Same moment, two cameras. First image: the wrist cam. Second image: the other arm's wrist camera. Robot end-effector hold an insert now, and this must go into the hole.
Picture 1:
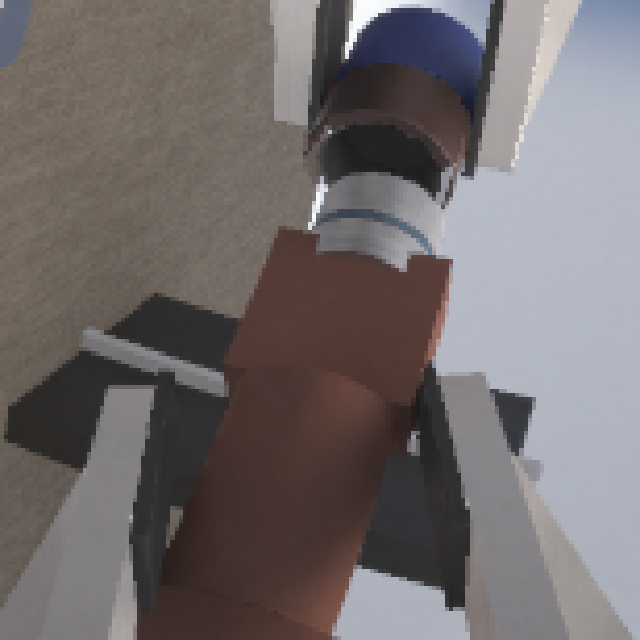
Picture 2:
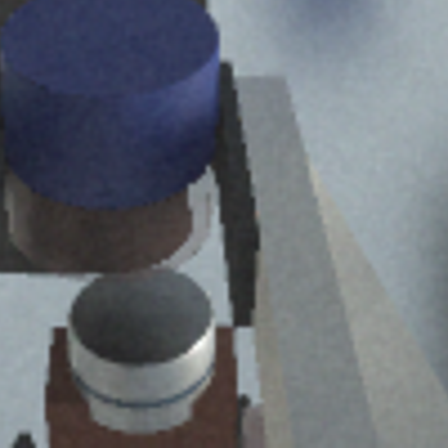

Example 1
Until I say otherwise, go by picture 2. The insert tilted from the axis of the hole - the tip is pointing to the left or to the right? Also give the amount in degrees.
2° left

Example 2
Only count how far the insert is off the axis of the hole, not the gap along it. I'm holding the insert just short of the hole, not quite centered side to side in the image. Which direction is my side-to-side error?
Rightward.

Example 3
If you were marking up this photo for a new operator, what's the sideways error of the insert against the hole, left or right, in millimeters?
Right, 3 mm

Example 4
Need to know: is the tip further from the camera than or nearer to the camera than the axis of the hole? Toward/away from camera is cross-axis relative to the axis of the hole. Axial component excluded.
Nearer

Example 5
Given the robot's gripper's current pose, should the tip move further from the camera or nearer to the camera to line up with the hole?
Further

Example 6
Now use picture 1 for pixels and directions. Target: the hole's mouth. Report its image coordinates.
(378, 171)

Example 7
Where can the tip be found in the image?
(384, 212)

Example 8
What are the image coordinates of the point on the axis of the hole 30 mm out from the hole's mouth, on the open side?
(307, 340)

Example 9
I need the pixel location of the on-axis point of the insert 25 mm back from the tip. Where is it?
(327, 379)

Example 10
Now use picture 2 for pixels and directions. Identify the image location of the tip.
(141, 314)

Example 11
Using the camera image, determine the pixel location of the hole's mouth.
(109, 220)

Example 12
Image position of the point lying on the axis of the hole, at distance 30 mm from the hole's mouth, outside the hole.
(108, 401)

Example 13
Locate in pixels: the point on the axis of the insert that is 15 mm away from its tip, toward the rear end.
(142, 391)

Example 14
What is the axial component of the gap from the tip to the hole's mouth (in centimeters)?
1.1

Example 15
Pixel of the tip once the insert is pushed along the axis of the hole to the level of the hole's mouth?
(142, 243)

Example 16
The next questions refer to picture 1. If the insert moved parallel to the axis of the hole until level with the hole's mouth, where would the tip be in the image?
(405, 156)

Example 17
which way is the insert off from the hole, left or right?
right

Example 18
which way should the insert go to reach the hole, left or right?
left
